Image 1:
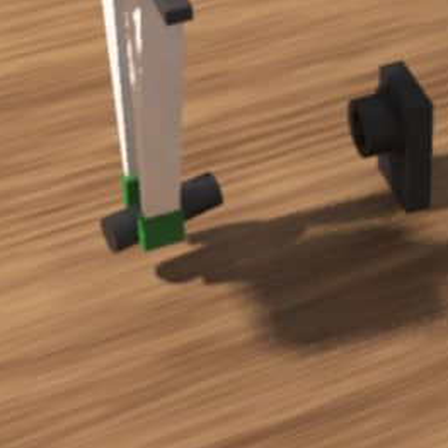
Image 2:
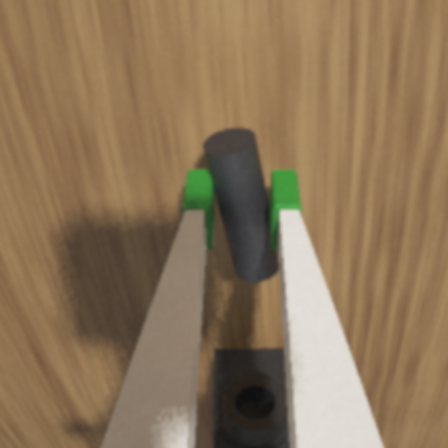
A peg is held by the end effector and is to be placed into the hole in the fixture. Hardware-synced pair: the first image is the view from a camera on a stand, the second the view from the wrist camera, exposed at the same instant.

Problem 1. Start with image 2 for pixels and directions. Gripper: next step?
Swing the peg's back end 10.6° right and 2.7° toward the camera, pivoting on its tip. Move the peg 0.5 mm right and 10.6 mm toward the camera. Then push it straight in.

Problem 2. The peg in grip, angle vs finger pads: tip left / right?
Right
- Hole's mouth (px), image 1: (358, 128)
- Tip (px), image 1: (214, 188)
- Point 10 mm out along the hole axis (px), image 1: (333, 135)
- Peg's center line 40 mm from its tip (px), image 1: (115, 233)
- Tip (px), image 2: (257, 266)
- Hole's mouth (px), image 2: (255, 402)
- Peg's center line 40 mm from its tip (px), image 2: (231, 149)
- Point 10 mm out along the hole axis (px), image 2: (255, 386)
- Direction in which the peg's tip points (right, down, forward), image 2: [0.18, 0.81, 0.55]
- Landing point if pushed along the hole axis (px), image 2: (254, 377)
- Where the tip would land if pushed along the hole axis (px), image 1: (357, 150)

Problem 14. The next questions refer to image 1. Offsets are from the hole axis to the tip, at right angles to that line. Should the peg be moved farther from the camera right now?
No

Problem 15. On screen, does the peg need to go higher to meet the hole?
Yes

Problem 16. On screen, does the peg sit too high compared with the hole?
No
